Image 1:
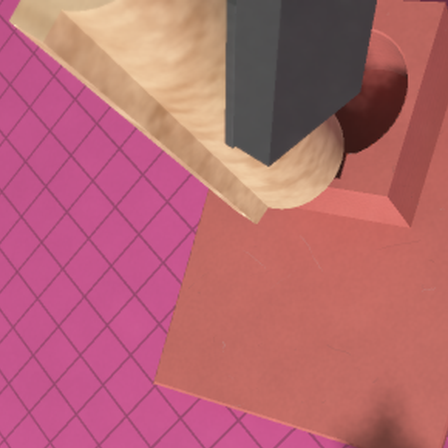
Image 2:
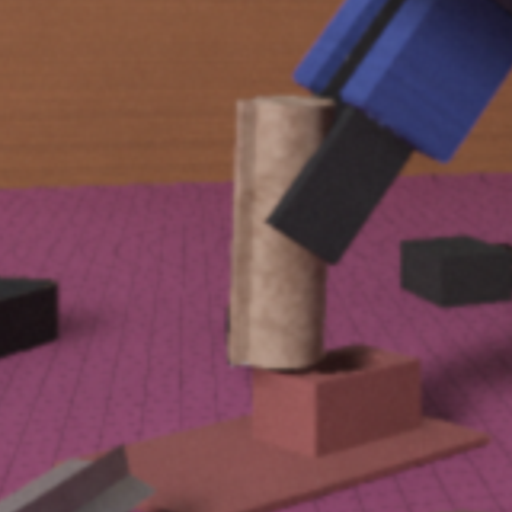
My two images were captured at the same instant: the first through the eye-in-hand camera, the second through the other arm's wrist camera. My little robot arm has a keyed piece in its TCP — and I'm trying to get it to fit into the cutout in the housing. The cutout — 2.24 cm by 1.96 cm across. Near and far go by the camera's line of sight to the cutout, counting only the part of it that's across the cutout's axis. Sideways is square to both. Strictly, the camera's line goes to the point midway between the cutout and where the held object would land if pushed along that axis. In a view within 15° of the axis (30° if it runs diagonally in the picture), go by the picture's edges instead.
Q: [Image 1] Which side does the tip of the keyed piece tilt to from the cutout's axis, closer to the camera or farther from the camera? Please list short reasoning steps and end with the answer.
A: If it were straight, the keyed piece would be seen about 31° from end-on
It's seen about 27° from end-on
Its top leans 31 - 27 = 4° closer to the camera, so its tip points farther from the camera
Answer: farther
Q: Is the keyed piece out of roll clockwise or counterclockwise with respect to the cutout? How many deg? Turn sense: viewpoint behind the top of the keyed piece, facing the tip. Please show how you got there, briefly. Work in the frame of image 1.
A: Across its tip, its midline runs from [250, 209] to [325, 94]
Matched to the cutout, that would run from [269, 216] to [306, 88]
So it's rolled about 19° clockwise
Answer: clockwise, 19°
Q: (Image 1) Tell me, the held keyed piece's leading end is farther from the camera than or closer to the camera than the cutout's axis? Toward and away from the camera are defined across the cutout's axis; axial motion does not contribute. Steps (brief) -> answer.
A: Image 1: tip at [287, 152], cutout at [342, 92]
Image 2: tip at [283, 356], cutout at [337, 362]
Let g be the gap along the axis, d the offset away from image 1's camera, and s the offset to the right in image 1
s ≈ -11.5 mm
In image 1 it looks -2.0 mm out along the axis: 0.52 g + 0.85 d + 0.07 s = -2.0
In image 2 it looks 1.9 mm out along the axis: 0.97 g + 0.24 d = 1.9
Solving: g = 2.7 mm, d = -3.1 mm
Answer: closer
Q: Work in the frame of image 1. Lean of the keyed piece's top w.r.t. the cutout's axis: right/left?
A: right
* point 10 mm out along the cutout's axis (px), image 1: [321, 60]
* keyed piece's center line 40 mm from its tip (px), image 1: [176, 13]
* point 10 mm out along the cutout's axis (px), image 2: [337, 317]
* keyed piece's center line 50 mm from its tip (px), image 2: [292, 131]
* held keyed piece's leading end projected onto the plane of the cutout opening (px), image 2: [283, 368]
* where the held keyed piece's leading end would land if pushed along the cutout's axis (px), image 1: [293, 159]
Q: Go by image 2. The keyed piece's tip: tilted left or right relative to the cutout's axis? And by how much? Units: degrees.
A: left, 2°
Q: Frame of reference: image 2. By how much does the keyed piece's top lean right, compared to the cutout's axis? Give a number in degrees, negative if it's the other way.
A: 2
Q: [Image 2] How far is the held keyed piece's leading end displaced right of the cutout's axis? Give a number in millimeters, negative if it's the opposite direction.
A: -11.6
